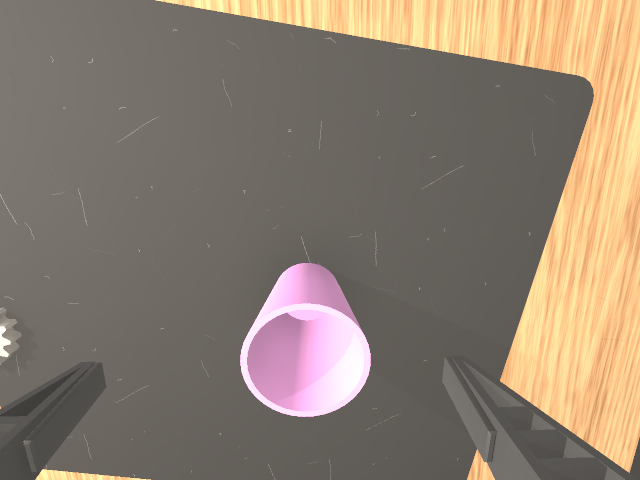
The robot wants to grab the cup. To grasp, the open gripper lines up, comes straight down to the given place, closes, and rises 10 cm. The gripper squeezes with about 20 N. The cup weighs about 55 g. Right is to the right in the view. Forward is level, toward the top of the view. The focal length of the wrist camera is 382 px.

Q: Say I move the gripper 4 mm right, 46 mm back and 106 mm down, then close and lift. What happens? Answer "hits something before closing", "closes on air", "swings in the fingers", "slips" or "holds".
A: holds

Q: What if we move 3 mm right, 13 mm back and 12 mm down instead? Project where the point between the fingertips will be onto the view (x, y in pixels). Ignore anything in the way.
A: [291, 383]

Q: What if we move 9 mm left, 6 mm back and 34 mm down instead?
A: [258, 328]

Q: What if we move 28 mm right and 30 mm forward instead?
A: [382, 266]
